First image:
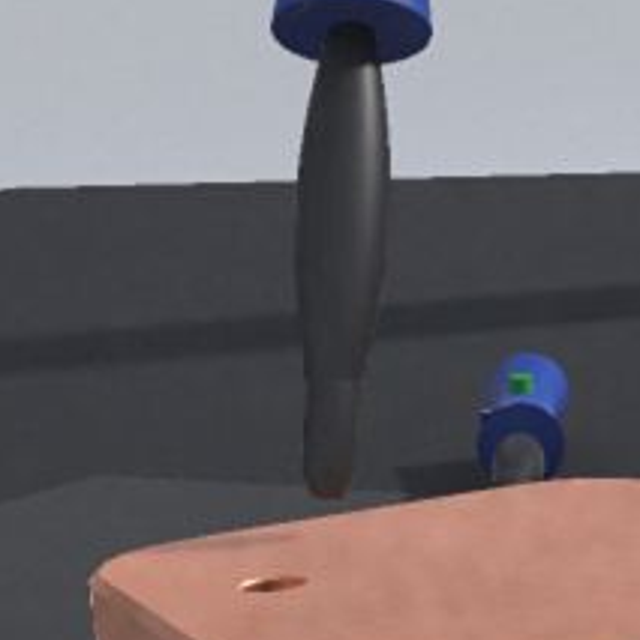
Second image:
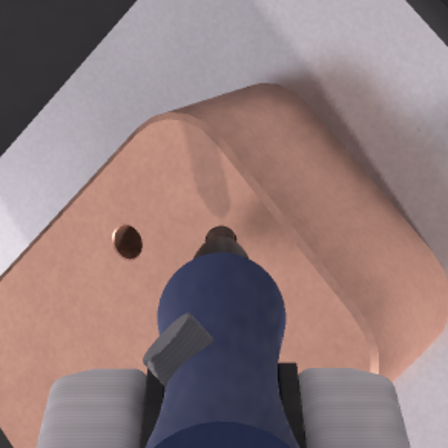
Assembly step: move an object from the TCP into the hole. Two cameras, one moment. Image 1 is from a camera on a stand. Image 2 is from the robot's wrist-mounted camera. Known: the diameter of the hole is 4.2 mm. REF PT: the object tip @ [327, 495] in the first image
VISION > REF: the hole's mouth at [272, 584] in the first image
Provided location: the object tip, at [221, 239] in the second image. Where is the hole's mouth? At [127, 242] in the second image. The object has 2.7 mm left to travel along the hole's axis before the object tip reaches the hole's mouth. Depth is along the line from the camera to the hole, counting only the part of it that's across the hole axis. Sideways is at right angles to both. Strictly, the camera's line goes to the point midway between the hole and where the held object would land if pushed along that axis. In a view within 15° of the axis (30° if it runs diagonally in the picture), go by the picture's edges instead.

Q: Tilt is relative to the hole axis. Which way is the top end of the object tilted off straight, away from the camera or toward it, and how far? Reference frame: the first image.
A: Away from the camera, 29 degrees
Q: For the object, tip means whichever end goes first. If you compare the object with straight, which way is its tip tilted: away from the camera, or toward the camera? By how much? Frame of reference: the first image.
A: Toward the camera, 29 degrees
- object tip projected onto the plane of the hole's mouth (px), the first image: [331, 532]
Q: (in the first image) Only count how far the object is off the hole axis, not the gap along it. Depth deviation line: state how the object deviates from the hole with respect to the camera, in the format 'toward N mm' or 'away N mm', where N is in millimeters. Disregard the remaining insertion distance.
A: away 14.8 mm
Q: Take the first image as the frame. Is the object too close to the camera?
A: No.
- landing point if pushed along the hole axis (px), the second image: [232, 233]
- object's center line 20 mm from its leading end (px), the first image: [341, 223]
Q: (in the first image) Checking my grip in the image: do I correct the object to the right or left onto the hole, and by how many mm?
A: Left, 4.3 mm
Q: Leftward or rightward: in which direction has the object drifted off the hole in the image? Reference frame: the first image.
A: Rightward
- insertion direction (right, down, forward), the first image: [0.11, 0.96, 0.27]
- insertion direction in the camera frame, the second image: [0.50, -0.02, 0.87]
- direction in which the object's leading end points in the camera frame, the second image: [0.01, 0.07, 1.00]
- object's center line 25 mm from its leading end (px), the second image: [221, 291]
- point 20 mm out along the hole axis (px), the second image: [27, 289]
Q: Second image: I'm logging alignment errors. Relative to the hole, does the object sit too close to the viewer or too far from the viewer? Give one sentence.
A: It sits too close to the viewer.
